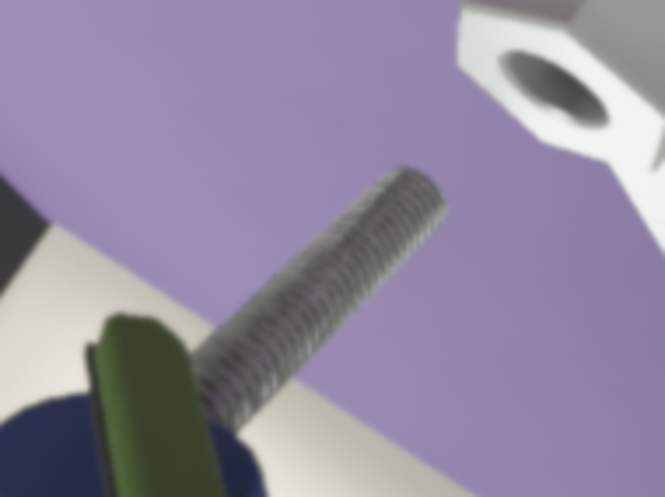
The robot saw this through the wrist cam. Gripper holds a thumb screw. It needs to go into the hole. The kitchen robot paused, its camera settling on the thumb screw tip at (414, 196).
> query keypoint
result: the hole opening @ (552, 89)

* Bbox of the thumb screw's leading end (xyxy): [382, 164, 448, 228]
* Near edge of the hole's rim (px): (567, 71)
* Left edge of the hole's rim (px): (505, 58)
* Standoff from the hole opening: 1 mm
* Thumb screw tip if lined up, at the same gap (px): (540, 106)
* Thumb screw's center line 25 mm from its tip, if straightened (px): (207, 470)
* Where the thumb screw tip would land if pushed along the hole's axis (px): (425, 183)
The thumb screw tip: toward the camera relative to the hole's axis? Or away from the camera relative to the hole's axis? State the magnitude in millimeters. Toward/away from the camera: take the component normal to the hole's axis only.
Away, 24 mm
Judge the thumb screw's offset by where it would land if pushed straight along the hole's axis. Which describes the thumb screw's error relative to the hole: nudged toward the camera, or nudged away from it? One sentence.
It's nudged away from the camera.
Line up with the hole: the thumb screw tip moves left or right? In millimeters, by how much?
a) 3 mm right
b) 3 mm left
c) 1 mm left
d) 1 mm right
a
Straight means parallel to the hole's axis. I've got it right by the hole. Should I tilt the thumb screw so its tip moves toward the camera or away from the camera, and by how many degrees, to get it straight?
Tip toward the camera, 33°
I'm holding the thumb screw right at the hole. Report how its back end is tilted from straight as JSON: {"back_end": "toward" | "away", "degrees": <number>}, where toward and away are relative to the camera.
{"back_end": "toward", "degrees": 33}
